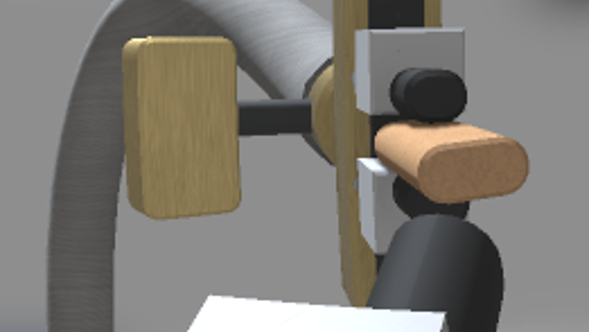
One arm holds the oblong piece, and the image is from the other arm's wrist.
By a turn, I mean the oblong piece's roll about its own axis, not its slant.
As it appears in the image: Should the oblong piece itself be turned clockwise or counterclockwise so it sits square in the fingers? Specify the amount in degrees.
5° clockwise
